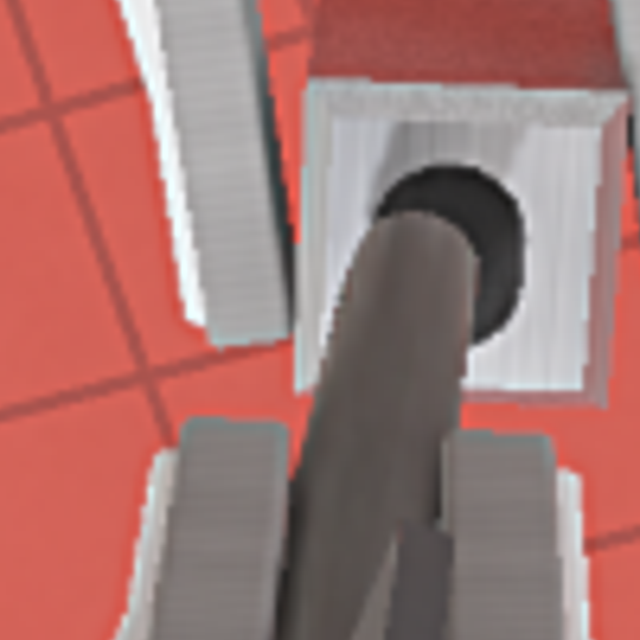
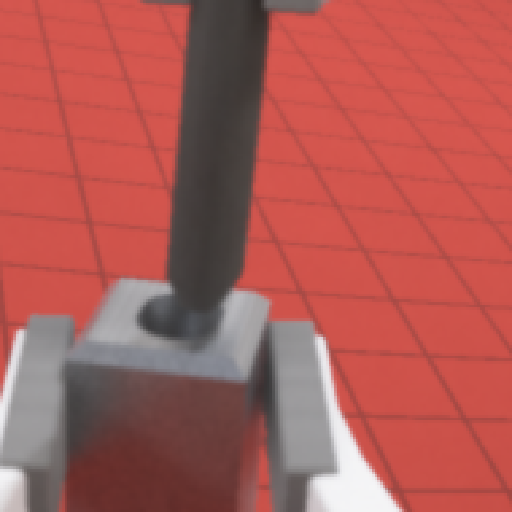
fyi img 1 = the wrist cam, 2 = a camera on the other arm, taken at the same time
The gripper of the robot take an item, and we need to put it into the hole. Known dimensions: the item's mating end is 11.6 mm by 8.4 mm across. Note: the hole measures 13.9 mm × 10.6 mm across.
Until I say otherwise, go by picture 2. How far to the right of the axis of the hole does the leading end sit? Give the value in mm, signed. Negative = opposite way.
+2.6
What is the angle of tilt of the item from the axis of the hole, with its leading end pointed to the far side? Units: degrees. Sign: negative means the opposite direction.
+1
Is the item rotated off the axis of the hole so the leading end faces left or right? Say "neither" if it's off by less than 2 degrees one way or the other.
left
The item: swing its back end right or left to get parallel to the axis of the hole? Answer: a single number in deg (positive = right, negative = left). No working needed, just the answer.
-3
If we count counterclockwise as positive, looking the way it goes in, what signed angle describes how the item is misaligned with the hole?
-18°
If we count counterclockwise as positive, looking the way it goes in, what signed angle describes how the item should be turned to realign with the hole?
18°
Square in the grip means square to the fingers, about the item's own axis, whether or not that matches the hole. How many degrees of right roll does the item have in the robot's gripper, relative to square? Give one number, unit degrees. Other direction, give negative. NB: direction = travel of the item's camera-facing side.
-18
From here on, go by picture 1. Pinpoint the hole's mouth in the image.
[447, 258]
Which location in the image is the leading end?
[409, 272]
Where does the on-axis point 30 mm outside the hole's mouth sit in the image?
[449, 433]
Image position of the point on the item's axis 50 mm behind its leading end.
[351, 589]
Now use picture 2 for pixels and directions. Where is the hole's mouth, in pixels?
[180, 315]
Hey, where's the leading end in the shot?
[201, 300]
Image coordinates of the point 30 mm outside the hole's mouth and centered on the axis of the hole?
[189, 86]
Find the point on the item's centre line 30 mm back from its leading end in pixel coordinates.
[224, 71]
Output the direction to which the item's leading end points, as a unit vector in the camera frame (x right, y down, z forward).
[-0.08, 0.97, 0.25]
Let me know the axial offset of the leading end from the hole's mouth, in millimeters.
2.2 mm
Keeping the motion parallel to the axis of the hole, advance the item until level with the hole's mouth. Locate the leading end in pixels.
[201, 316]
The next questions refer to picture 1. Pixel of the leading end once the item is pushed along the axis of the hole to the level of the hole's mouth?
[409, 261]
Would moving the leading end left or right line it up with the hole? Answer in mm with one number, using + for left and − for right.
-2.6
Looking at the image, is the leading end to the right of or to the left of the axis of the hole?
left
